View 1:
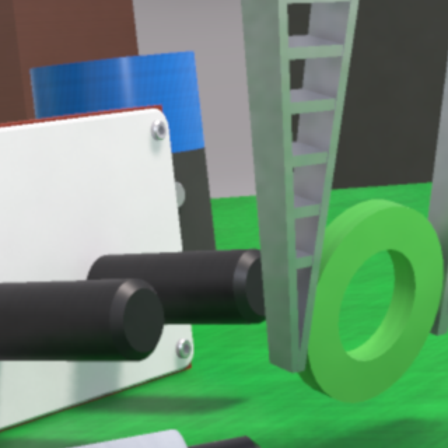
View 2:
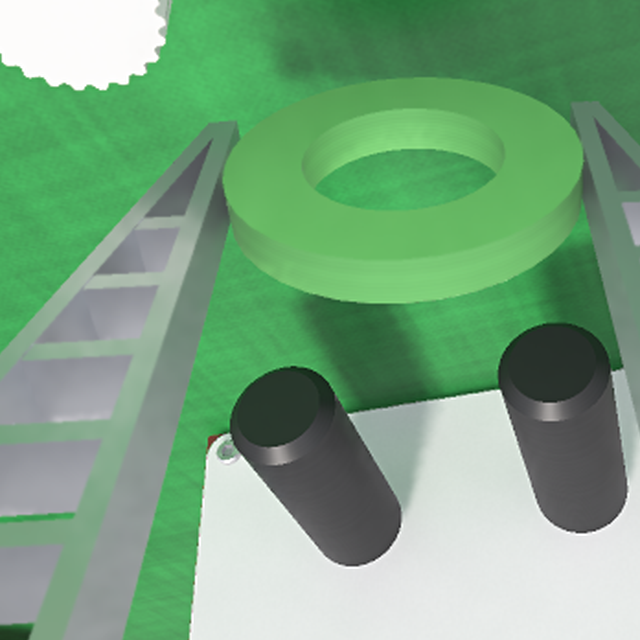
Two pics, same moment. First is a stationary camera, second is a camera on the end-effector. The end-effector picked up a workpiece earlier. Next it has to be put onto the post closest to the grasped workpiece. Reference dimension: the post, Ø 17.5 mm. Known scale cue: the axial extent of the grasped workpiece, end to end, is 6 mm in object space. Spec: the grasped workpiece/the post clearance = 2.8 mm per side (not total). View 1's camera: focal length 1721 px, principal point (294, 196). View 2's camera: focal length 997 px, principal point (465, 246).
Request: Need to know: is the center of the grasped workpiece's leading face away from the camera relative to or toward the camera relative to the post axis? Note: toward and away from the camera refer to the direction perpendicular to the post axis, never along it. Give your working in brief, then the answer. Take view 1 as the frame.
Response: View 1: leading end at (356, 297), post at (144, 320)
View 2: leading end at (407, 197), post at (551, 363)
Let g be the gap along the axis, d the offset away from view 1's camera, and s the offset downward in view 1
s ≈ -4.1 mm
In view 1 it looks 42.4 mm out along the axis: 0.77 g + 0.64 d = 42.4
In view 2 it looks -12.0 mm across the axis (right is positive): -0.97 d + 0.23 s = -12.0
Solving: g = 45.6 mm, d = 11.4 mm
Answer: Away
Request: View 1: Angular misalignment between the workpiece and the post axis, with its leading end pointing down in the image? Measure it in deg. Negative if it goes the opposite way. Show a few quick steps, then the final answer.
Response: Leading end at (356, 297)
10 mm back along its center line: (394, 312)
If it were straight, that would be at (399, 296)
The difference has a component of 15.7 px down in the image
At about 5.1 px/mm, that's 15.7 / 5.1 = 3.1 mm
Its rear end leans asin(3.1 / 10) = 18° that way, so its leading end points up in the image
Answer: -18
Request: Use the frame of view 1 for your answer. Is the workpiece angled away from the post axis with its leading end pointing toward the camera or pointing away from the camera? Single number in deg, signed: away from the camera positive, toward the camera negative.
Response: +7
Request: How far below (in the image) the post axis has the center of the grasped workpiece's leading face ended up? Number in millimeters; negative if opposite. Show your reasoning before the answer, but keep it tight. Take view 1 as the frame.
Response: Leading end at (356, 297), post at (144, 320)
Gap along the axis ≈ 45.5 mm
Pushed straight on, it lands at (177, 300)
Its miss has a component of 19.2 px up in the image
Scale that way ≈ 4.73 px/mm
Offset = 19.2 / 4.73 = 4.1 mm
Answer: -4.1
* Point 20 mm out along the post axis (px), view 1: (220, 319)
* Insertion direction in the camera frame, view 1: [-0.82, 0.05, 0.56]
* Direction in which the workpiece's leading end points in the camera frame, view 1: [-0.72, -0.26, 0.65]
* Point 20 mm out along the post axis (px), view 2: (534, 289)
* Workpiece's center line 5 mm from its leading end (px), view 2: (404, 160)
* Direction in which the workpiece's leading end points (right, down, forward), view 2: [0.04, 0.82, 0.57]
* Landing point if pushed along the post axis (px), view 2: (476, 388)
